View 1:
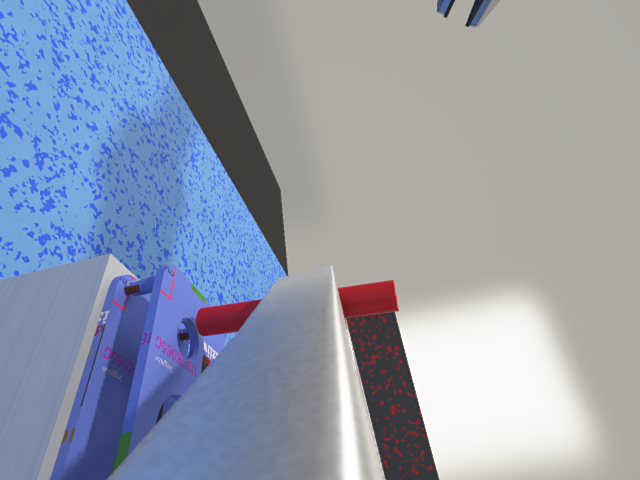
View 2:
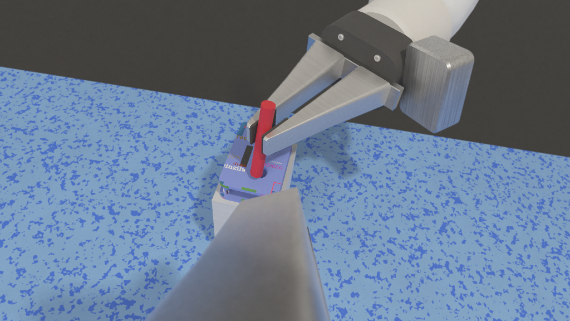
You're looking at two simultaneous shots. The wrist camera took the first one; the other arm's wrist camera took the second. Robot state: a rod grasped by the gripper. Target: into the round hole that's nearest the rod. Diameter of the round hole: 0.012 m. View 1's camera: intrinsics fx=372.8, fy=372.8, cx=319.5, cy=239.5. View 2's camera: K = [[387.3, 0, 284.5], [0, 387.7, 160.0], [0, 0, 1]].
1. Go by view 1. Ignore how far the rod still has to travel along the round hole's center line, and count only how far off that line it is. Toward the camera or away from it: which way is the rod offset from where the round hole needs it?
Away
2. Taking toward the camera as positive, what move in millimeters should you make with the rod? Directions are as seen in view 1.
3.6 mm
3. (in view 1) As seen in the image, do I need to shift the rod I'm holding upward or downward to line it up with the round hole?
downward
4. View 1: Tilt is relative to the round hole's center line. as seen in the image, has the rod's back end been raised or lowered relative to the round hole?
it's been lowered.
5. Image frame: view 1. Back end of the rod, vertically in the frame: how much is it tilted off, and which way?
3.9°, down
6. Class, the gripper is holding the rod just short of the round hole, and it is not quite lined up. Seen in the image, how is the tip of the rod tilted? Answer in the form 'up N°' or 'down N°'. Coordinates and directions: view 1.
up 3.9°
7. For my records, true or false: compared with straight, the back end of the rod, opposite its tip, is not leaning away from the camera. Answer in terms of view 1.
True
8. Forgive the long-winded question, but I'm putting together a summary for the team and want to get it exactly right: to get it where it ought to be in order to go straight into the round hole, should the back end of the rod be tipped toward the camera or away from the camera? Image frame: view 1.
Away
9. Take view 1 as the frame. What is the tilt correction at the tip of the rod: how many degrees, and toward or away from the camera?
5.9° toward the camera
